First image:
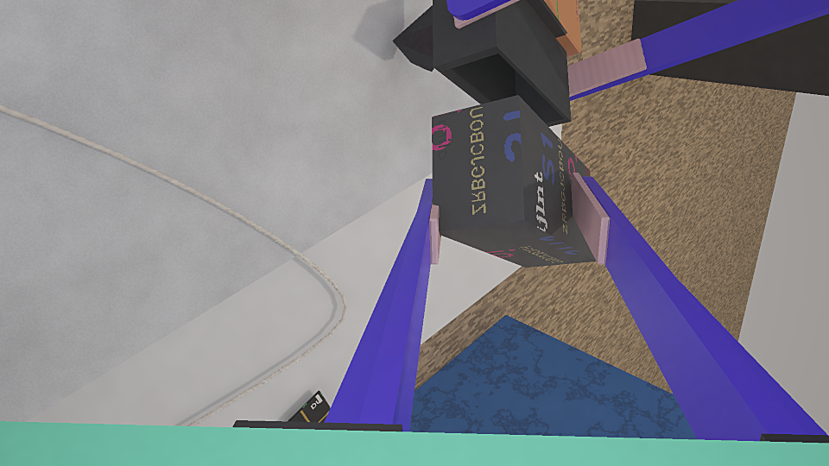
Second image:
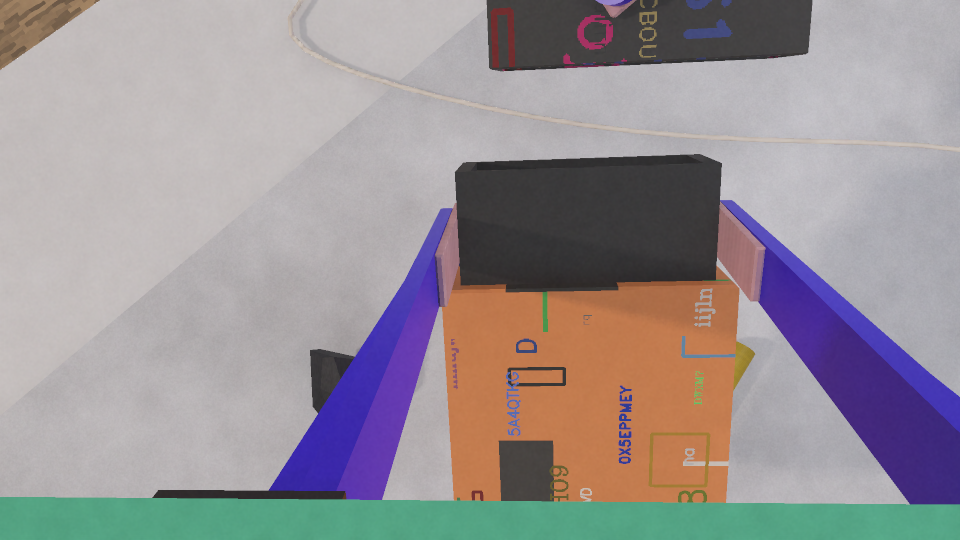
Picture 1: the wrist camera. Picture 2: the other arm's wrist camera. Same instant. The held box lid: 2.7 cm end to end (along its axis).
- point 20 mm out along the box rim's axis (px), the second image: [582, 66]
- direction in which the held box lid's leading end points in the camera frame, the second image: [0.04, 0.96, 0.27]
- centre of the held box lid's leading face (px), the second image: [637, 63]
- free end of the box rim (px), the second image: [582, 162]
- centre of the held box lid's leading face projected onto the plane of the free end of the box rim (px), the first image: [517, 76]
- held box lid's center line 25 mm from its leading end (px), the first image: [524, 240]
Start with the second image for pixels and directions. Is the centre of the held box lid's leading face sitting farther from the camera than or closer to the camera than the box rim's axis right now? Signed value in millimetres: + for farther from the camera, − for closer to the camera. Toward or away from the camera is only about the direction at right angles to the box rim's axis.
-5.9
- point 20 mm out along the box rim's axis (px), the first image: [512, 162]
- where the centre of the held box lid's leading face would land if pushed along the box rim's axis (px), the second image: [635, 164]
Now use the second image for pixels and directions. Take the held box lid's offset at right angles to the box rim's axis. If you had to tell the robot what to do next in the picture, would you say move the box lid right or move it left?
I'd say move it left.
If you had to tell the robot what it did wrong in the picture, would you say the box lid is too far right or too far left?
I'd say it's too far right.
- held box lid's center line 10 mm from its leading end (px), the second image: [638, 9]
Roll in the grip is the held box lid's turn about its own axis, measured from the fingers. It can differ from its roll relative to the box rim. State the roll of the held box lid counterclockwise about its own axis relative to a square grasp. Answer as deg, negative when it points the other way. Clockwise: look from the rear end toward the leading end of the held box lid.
26
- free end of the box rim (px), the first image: [509, 97]
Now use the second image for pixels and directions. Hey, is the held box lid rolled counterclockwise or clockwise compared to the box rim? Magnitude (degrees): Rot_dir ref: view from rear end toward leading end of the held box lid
clockwise, 3°
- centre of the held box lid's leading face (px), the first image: [520, 146]
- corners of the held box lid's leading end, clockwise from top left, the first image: [431, 116], [518, 94], [589, 169], [521, 181]
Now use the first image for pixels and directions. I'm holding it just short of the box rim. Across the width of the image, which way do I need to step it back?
To the left.
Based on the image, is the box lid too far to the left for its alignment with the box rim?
No
